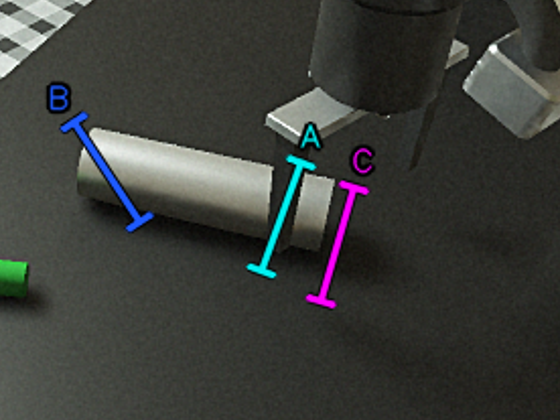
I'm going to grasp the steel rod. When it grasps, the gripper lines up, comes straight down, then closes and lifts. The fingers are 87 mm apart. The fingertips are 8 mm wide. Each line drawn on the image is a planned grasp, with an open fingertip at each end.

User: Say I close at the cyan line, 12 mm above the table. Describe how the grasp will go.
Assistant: It swings in the fingers, since they grip too far from its center of mass.
